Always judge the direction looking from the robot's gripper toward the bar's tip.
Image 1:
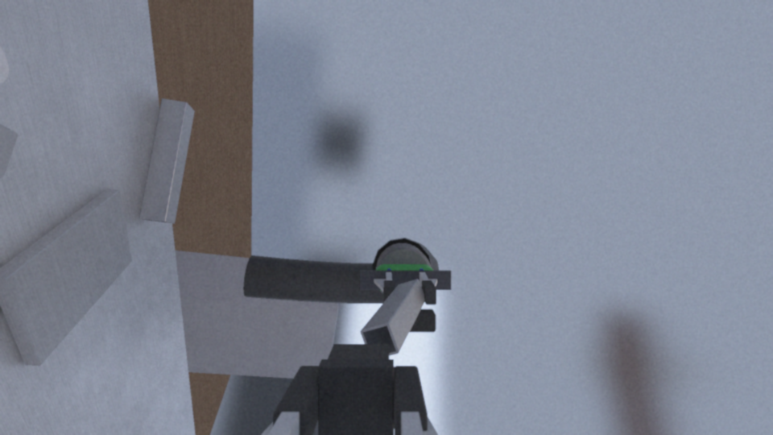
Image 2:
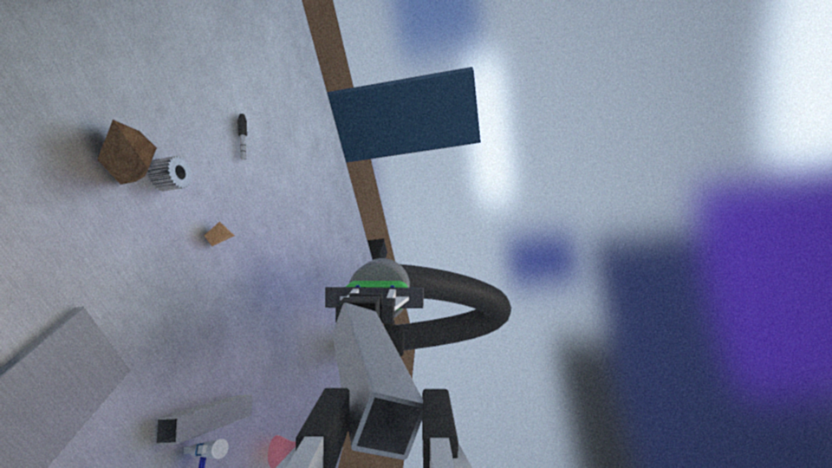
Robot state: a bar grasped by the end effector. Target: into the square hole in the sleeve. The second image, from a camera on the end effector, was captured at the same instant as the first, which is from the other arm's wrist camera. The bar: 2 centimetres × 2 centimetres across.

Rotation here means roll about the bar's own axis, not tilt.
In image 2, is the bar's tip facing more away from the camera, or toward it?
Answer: away

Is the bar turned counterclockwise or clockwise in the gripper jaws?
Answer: clockwise

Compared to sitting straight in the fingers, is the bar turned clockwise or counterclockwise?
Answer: clockwise

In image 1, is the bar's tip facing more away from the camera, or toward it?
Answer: toward
